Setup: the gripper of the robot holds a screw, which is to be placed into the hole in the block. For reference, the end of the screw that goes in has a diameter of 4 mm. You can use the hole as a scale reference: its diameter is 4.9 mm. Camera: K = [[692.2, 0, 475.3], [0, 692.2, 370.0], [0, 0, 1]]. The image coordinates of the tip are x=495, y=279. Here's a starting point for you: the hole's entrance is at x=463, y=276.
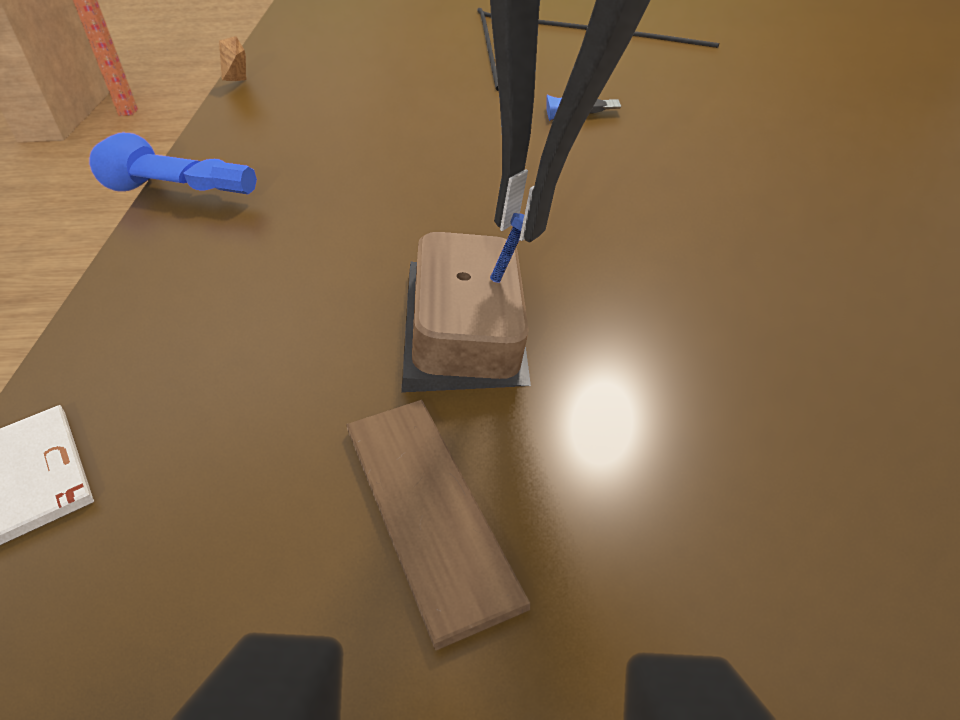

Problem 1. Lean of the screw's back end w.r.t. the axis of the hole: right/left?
right
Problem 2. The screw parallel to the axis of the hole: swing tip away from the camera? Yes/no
yes
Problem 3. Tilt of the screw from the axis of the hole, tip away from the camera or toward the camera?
toward
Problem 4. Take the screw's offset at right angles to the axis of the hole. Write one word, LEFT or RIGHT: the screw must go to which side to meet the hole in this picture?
LEFT
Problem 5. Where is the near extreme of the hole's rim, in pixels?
x=462, y=280
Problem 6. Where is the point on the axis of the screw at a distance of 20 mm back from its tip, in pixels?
x=518, y=227
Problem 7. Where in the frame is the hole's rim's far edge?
x=464, y=272
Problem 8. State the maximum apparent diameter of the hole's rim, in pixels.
15 px
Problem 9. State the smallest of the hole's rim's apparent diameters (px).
8 px
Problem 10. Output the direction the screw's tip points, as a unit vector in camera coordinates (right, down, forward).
[-0.37, 0.77, 0.51]
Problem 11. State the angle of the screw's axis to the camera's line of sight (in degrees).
66 degrees
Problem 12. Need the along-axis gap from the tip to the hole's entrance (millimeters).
0.9 mm
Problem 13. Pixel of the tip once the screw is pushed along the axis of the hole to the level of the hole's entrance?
x=494, y=281
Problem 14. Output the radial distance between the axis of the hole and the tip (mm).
10.7 mm
